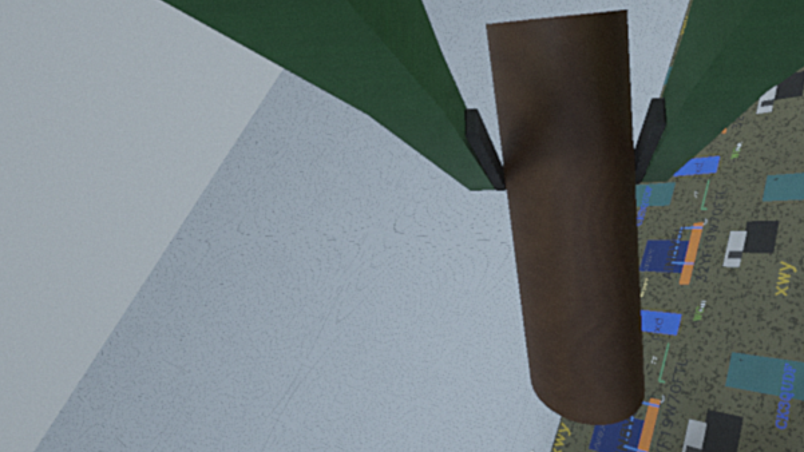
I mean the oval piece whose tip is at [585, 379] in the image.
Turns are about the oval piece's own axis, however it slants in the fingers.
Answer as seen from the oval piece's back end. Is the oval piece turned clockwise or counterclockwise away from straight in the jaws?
counterclockwise
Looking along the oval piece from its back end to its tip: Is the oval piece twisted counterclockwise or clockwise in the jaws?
counterclockwise
